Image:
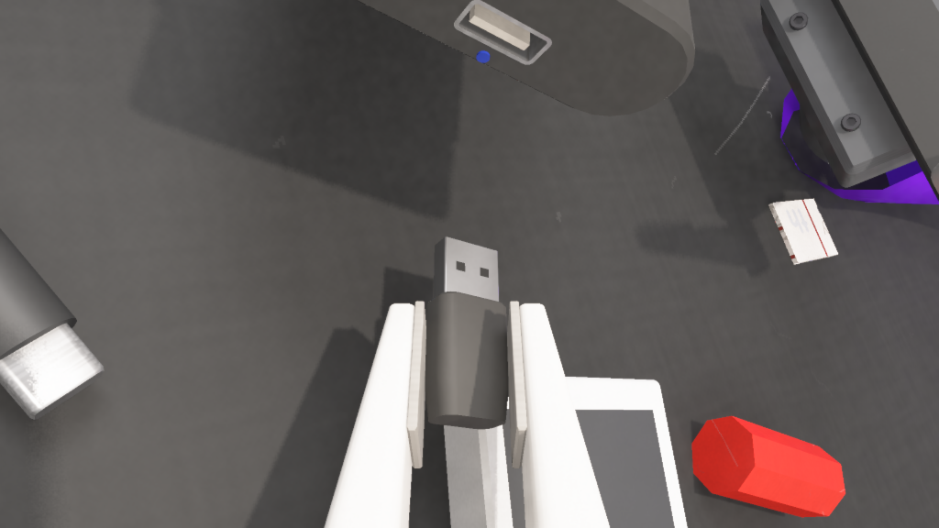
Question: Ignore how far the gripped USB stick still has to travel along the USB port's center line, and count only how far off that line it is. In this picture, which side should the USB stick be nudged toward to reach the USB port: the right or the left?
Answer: It should be nudged toward the right.
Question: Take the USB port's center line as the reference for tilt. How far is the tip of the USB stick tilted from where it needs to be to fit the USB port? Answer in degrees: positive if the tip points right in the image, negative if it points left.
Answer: -3°
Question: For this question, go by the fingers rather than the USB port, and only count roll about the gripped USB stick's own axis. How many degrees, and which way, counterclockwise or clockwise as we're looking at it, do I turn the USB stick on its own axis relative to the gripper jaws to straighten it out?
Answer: 31 degrees counterclockwise
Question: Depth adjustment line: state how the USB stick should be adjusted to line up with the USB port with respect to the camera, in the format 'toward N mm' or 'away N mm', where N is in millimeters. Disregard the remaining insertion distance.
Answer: toward 43.9 mm
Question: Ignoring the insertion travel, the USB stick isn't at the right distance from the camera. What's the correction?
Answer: Bring it closer to the camera.
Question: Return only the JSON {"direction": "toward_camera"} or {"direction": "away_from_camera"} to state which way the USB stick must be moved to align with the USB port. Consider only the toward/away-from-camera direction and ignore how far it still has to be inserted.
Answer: {"direction": "toward_camera"}
